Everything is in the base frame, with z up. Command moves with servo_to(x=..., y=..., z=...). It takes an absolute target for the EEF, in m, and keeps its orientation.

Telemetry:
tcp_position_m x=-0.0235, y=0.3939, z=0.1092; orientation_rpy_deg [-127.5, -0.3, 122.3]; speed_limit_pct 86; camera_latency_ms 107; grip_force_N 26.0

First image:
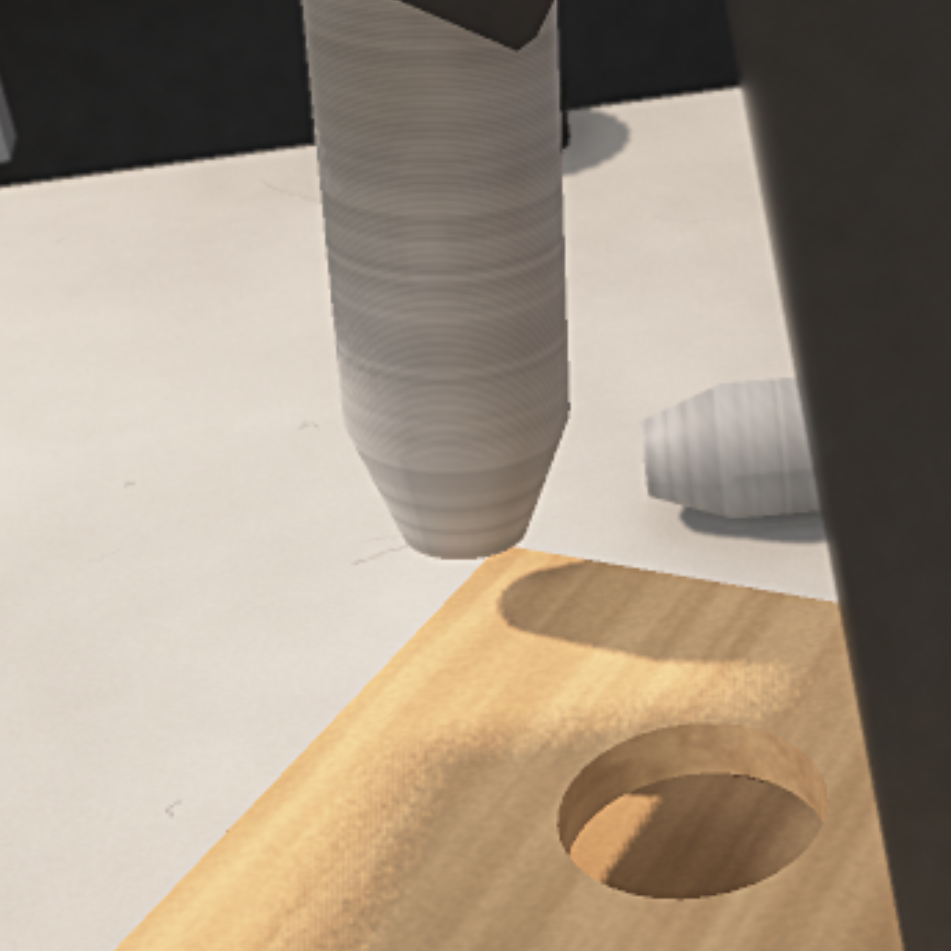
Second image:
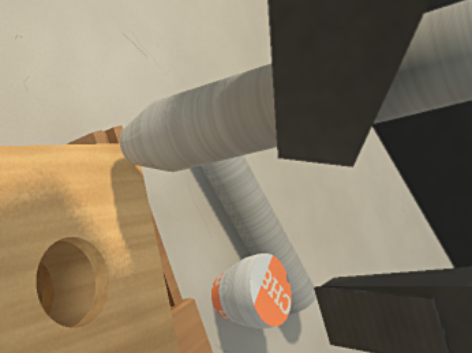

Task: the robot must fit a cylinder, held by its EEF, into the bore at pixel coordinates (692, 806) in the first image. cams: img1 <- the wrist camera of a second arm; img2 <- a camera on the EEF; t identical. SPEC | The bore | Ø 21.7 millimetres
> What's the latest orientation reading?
[-127.5, -0.3, 122.3]
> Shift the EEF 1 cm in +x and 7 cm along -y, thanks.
servo_to(x=-0.0135, y=0.3239, z=0.1092)
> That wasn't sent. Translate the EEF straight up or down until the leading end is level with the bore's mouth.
servo_to(x=-0.0235, y=0.3939, z=0.1017)
